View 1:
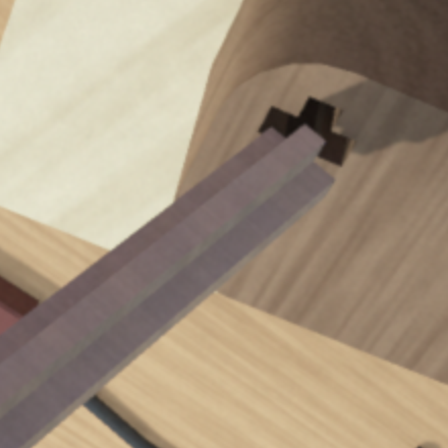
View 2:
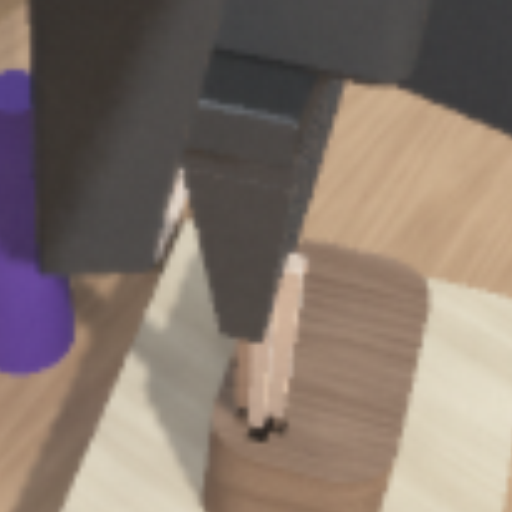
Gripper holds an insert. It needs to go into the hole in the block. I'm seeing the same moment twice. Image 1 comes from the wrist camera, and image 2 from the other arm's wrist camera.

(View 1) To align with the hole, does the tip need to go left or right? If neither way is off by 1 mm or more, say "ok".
ok
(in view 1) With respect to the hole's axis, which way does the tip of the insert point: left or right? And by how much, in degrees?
25 degrees right
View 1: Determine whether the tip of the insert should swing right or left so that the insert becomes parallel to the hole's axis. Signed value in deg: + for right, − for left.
-25
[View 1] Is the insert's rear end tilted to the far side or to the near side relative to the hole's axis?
near side
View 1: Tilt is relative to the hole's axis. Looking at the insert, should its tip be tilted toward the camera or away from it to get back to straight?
toward
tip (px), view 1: [299, 161]
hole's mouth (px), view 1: [307, 136]
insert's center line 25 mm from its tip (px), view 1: [171, 265]
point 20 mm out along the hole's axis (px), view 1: [283, 253]
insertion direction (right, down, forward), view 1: [0.19, -0.73, 0.66]
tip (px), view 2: [260, 405]
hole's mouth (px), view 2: [261, 421]
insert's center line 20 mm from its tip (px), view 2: [263, 376]
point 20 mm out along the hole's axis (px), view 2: [272, 355]
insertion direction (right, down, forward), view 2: [-0.02, 0.71, 0.70]
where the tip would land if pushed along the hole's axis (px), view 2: [258, 422]
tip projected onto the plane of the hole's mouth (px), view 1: [305, 131]
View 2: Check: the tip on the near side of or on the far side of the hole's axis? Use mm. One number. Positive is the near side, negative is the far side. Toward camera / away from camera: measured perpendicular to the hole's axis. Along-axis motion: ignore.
0.4
